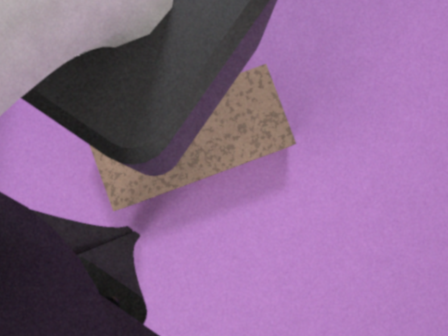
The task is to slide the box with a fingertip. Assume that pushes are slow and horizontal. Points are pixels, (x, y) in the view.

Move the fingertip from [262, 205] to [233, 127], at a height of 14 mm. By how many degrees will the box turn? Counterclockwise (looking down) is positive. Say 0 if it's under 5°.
24
